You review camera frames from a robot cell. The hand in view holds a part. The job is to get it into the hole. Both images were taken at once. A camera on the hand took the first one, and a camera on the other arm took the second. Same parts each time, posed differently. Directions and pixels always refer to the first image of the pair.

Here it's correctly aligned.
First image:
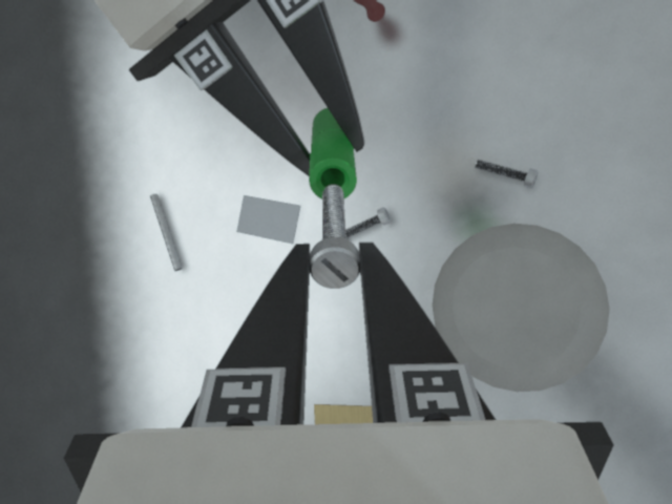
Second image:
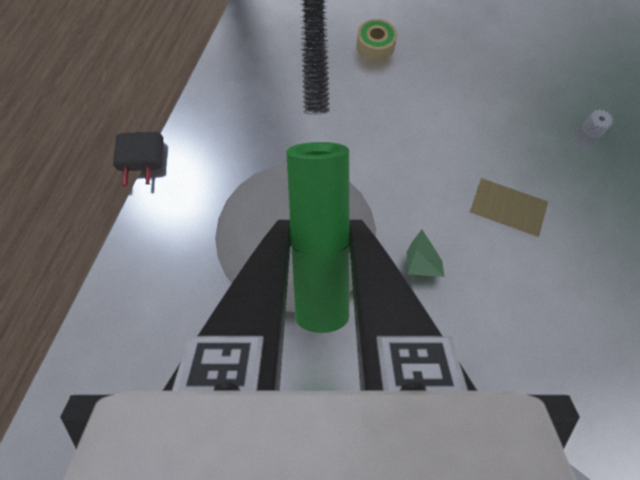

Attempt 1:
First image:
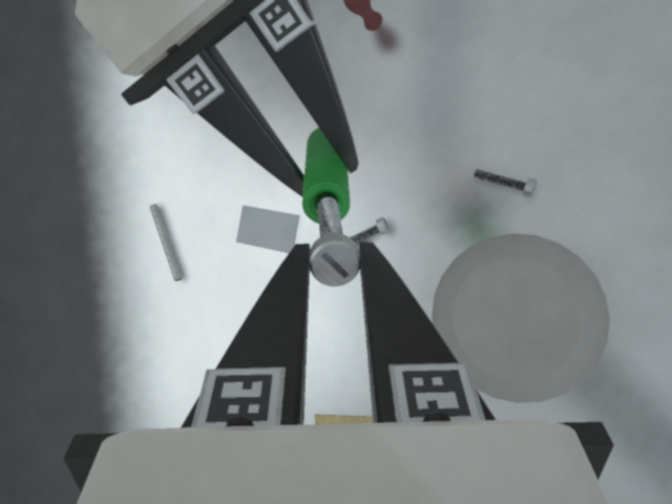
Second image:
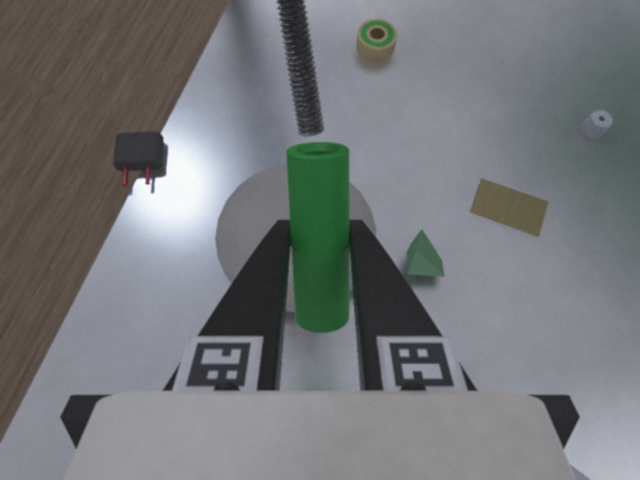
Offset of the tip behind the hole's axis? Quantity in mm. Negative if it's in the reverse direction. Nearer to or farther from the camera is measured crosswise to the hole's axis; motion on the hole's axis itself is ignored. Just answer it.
-2
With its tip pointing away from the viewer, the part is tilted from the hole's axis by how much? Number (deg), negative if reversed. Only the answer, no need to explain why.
8.3
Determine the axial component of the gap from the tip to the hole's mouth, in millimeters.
5

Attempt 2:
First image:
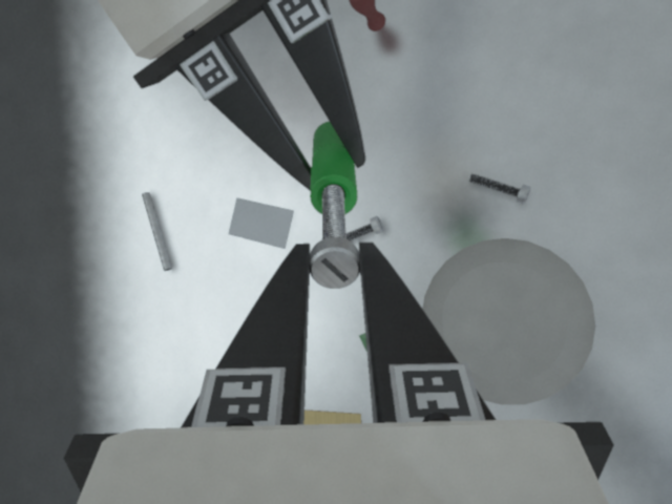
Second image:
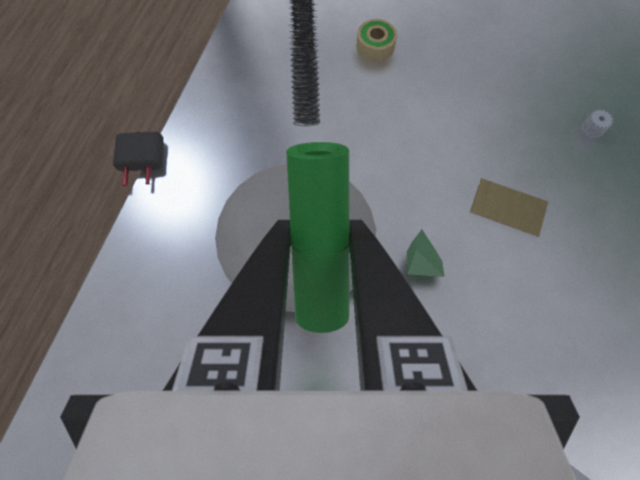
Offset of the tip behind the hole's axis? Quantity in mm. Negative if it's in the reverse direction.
-6
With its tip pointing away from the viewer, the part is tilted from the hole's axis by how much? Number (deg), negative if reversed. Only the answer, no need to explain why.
0.0
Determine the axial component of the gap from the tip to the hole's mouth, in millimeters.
9

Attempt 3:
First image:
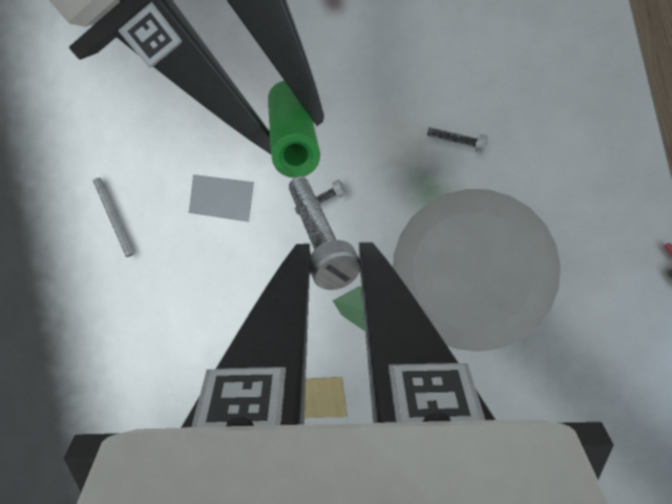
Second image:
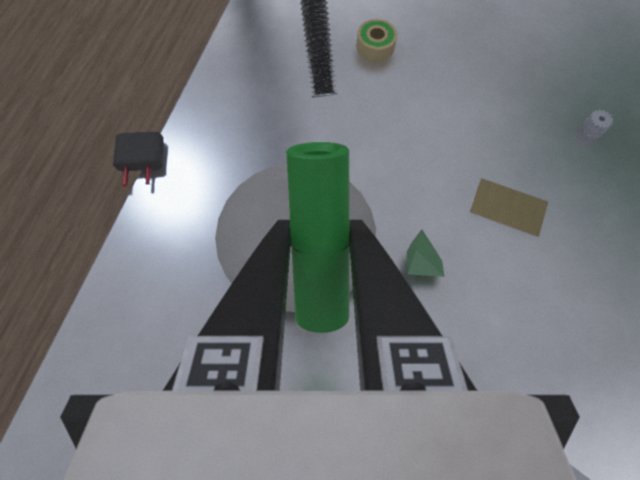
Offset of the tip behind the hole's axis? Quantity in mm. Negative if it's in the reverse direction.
4
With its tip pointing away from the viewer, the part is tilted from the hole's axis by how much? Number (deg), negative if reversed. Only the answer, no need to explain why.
-5.4
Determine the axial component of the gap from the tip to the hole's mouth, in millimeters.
15
